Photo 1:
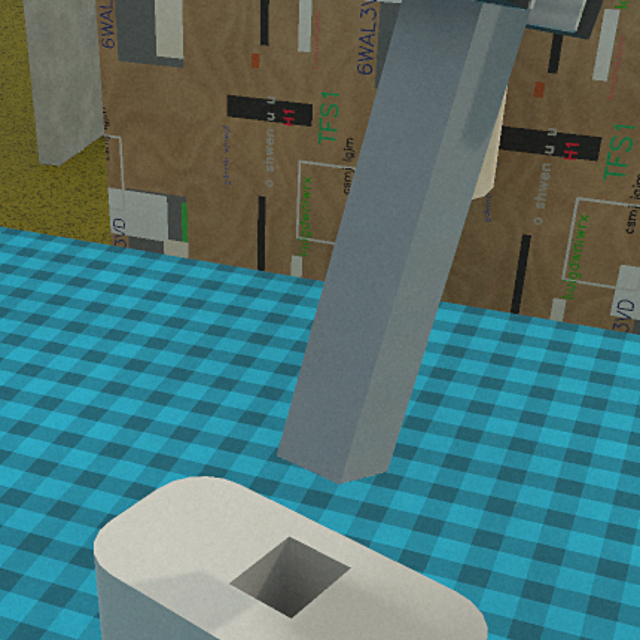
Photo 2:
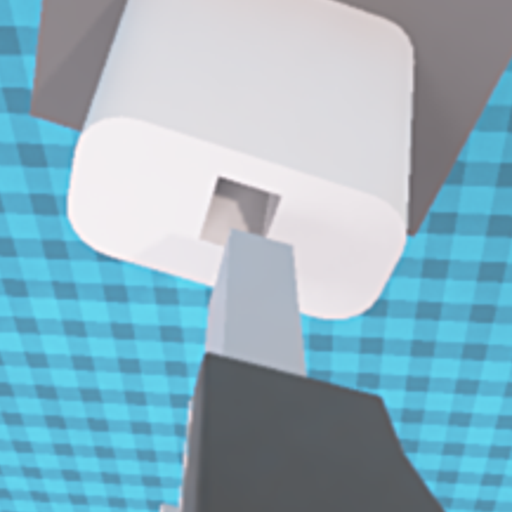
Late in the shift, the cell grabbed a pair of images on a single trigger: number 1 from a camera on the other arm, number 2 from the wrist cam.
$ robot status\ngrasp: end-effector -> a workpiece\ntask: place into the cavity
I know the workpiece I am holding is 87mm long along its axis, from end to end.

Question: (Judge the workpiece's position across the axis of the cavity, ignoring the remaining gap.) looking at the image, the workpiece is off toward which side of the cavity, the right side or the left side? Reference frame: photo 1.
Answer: the right side
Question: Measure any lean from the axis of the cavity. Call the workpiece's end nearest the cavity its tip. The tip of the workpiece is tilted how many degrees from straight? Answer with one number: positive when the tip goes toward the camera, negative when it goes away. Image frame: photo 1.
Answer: +18°
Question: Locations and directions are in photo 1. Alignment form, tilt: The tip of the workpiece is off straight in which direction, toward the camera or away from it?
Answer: The tip is off straight by 18° toward the camera.
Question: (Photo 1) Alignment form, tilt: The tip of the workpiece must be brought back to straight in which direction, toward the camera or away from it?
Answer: The tip must be brought back 18° away from the camera.
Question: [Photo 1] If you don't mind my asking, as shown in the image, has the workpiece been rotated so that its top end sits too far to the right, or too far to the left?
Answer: Its top end sits 13° too far to the right.
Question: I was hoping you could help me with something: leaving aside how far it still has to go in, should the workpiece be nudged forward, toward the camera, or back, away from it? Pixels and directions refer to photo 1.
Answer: forward
